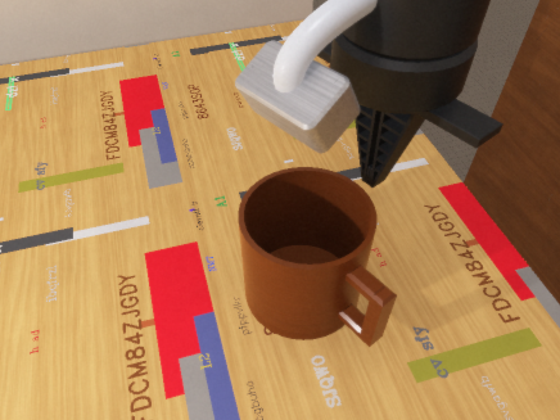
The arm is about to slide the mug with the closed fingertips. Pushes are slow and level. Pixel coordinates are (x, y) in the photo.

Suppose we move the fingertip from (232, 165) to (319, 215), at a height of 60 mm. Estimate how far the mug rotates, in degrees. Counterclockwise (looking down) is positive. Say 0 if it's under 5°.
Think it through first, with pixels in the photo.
In the photo, it goes mostly right.
The center of mass is at (309, 266). Projected to the push's height, it's at (311, 242).
The push's line passes above the center of mass.
Pushing right, above the center of mass, turns it clockwise.
Answer: -19
